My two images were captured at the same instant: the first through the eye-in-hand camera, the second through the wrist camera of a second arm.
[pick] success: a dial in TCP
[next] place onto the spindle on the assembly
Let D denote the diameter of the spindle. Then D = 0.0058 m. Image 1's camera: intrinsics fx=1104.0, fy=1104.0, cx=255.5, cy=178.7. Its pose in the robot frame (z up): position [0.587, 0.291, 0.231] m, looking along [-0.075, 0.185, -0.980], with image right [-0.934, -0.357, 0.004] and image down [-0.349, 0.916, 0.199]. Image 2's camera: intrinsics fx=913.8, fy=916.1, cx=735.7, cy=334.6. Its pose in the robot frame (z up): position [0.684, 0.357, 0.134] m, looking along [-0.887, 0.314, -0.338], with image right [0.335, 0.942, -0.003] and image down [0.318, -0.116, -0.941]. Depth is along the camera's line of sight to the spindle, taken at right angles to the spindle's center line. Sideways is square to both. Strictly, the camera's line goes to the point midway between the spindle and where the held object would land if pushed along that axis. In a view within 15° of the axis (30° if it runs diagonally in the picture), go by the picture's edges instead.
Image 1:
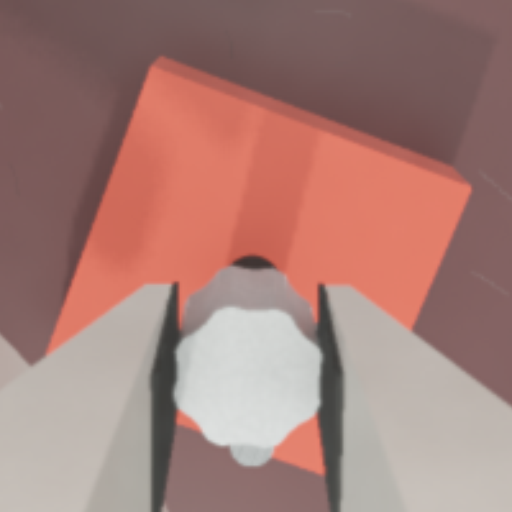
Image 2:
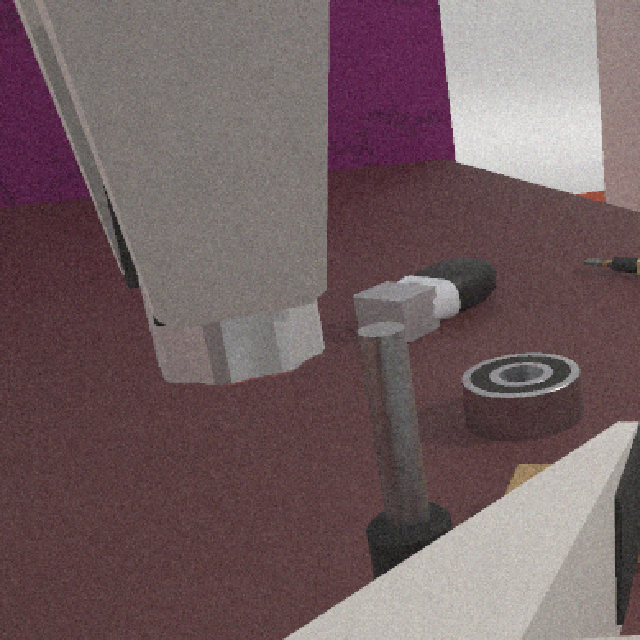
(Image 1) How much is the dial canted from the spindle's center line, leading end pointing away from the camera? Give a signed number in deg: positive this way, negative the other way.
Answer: 0

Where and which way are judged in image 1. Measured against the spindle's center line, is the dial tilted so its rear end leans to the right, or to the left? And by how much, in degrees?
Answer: 0°

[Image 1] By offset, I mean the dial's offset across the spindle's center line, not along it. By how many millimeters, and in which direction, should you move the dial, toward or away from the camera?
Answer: 16.3 mm away from the camera

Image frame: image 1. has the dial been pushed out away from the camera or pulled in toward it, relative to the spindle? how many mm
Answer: pulled in toward the camera, 16.3 mm

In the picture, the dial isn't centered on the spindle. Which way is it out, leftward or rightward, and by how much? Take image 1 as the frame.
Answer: Leftward, 0.7 mm
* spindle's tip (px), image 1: x=252, y=446
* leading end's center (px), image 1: x=247, y=328
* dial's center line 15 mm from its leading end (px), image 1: x=248, y=372
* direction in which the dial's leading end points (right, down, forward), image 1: [-0.01, -0.20, 0.98]
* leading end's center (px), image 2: x=244, y=359
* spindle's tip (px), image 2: x=381, y=329
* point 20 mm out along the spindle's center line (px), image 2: x=359, y=173
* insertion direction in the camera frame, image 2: [0.00, 0.94, 0.34]
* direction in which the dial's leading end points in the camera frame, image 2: [0.01, 0.94, 0.33]
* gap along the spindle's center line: 0.2 mm
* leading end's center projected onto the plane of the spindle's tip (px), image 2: x=244, y=360
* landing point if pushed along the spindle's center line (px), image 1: x=247, y=328

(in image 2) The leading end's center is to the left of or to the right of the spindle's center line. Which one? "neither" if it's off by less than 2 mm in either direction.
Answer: left
